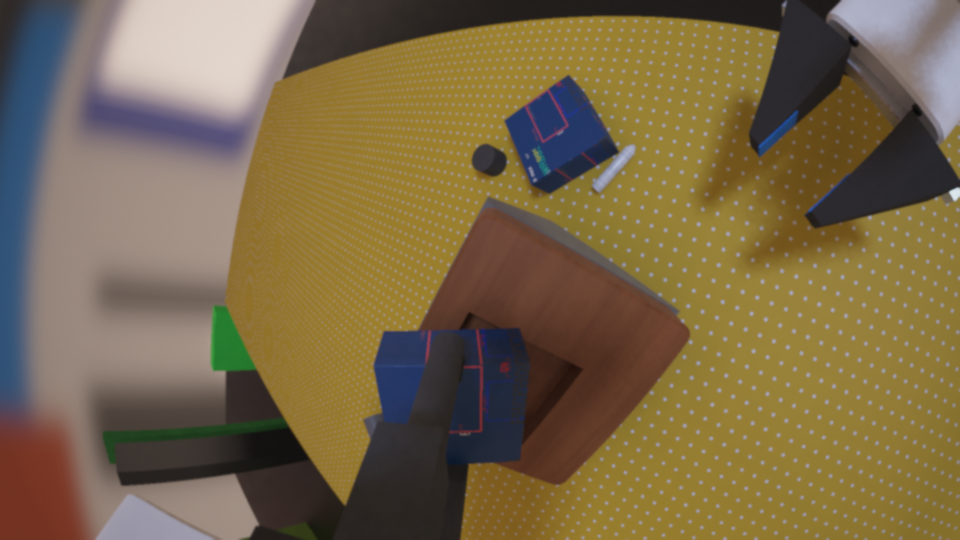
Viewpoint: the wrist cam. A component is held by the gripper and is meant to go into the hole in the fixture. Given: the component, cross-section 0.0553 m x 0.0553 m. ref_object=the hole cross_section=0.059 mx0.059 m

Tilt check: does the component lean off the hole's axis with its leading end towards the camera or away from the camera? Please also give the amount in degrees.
3° towards

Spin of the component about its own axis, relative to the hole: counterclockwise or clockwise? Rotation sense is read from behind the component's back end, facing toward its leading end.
Counterclockwise

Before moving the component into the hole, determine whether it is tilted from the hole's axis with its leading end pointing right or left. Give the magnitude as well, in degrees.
9° left

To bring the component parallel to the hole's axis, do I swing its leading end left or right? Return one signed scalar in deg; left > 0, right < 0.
-9

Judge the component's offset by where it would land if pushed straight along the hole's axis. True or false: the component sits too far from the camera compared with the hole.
False

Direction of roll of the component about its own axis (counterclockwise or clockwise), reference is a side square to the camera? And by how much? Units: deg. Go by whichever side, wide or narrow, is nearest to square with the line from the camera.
1° counterclockwise

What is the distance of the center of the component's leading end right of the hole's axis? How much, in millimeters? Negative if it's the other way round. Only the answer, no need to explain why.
-20

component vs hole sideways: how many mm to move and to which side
20 mm, right
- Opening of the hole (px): [496, 389]
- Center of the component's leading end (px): [453, 382]
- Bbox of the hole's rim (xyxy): [415, 311, 583, 450]
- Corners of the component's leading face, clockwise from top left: [383, 330], [519, 327], [512, 423], [399, 426]
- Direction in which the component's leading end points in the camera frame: [-0.07, -0.37, 0.93]
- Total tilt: 10°
